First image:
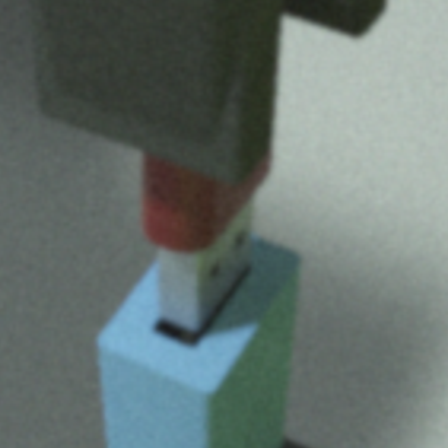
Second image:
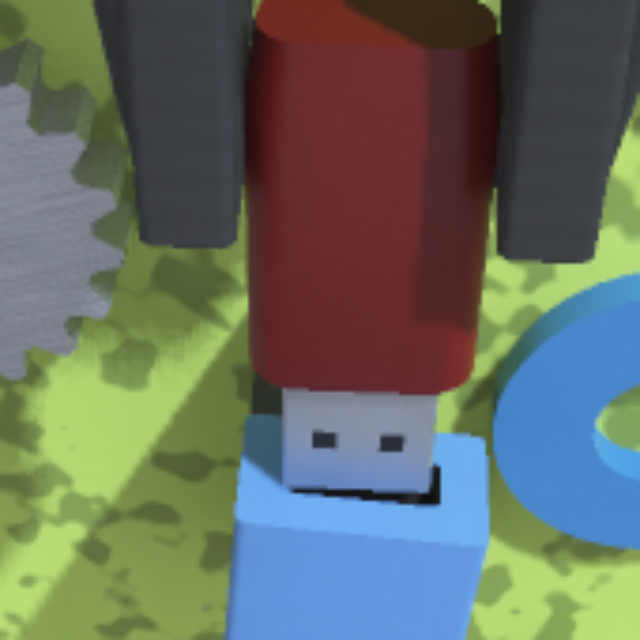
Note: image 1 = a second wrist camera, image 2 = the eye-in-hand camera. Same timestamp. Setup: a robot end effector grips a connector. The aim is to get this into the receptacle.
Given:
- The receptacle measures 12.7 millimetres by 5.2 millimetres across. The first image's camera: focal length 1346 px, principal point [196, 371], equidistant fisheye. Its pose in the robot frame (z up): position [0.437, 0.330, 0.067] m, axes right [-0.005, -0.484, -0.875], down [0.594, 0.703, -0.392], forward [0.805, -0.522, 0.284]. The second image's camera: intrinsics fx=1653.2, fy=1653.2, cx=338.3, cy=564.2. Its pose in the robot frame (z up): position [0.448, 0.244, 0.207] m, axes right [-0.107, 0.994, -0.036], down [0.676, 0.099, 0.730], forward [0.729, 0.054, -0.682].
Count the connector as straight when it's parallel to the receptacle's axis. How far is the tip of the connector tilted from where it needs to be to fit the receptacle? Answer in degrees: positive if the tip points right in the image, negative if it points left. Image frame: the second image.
+5°
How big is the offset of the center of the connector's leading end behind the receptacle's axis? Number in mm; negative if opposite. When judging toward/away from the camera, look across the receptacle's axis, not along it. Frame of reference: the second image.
-0.2
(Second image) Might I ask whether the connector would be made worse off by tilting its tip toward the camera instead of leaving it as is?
No
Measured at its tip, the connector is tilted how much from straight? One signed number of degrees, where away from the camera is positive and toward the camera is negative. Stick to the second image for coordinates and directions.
+2°
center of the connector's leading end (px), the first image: [205, 288]
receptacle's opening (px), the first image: [202, 297]
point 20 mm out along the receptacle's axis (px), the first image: [204, 157]
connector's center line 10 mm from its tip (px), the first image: [208, 215]
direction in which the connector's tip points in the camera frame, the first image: [-0.02, 0.66, 0.75]
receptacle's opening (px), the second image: [364, 478]
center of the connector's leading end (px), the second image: [357, 472]
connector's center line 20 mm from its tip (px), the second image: [365, 280]
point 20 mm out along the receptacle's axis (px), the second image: [396, 285]
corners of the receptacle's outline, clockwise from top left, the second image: [290, 448], [440, 464], [440, 508], [286, 492]
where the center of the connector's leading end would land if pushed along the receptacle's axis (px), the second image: [356, 478]
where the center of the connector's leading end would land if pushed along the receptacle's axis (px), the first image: [205, 292]
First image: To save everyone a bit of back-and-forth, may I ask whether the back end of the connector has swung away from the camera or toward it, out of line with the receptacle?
Away
